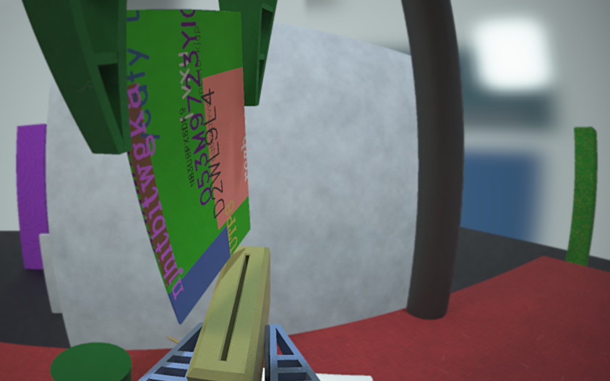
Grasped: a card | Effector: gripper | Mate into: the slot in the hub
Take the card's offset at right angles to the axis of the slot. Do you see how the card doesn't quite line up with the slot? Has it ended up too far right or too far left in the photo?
It's ended up too far left.
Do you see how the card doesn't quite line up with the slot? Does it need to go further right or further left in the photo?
It needs to go further right.
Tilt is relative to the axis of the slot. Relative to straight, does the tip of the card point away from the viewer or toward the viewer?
away
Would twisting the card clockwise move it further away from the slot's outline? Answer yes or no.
Yes
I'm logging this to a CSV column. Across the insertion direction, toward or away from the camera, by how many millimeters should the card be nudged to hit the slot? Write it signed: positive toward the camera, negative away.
9.5
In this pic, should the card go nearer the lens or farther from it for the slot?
Nearer
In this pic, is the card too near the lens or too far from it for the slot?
Too far
